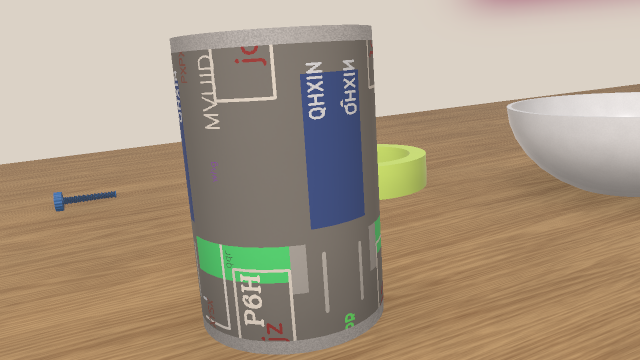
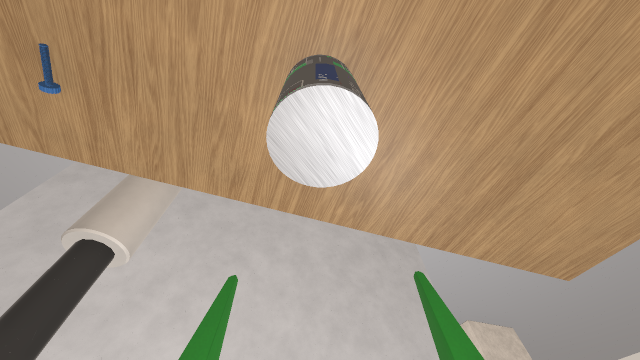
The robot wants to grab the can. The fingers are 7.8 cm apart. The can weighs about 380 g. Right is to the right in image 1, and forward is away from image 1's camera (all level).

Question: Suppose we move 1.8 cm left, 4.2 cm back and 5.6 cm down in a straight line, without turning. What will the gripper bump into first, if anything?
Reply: Nothing
